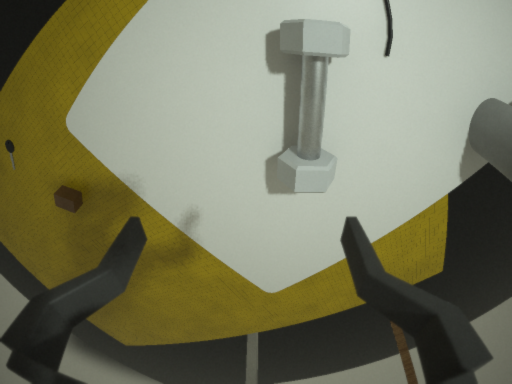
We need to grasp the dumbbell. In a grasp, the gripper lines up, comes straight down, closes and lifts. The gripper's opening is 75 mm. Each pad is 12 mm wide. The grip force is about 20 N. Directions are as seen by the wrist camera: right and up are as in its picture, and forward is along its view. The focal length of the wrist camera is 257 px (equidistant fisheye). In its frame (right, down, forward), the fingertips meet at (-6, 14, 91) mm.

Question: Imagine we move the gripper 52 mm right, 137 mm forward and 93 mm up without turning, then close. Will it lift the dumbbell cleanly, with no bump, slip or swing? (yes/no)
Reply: yes

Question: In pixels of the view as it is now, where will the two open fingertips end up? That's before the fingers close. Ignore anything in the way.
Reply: (265, 107) and (344, 109)

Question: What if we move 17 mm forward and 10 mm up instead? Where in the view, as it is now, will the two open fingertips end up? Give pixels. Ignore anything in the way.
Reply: (158, 201) and (330, 200)

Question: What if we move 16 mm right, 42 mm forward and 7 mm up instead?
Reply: (204, 206) and (345, 205)

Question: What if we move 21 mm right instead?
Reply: (194, 230) and (391, 227)

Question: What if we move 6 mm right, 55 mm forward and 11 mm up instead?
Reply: (191, 197) and (321, 196)

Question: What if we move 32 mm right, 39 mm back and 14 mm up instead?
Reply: (202, 192) and (487, 190)

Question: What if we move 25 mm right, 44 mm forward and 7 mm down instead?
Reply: (222, 230) and (359, 228)

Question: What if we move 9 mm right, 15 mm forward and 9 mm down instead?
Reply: (177, 244) and (349, 243)

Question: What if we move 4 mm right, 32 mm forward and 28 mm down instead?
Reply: (179, 273) and (326, 274)
